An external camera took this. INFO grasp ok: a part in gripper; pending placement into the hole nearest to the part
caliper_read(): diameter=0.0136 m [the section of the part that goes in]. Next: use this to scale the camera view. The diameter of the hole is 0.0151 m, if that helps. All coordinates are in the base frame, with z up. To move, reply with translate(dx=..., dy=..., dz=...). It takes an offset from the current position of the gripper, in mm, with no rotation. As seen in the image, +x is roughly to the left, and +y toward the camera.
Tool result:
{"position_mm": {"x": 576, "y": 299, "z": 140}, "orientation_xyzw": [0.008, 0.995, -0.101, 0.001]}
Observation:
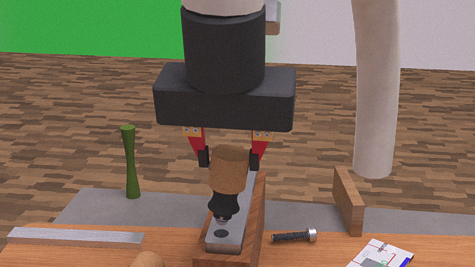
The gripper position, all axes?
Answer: {"x": 576, "y": 299, "z": 140}
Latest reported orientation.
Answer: [0.008, 0.995, -0.101, 0.001]
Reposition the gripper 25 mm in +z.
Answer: translate(dx=0, dy=0, dz=25)
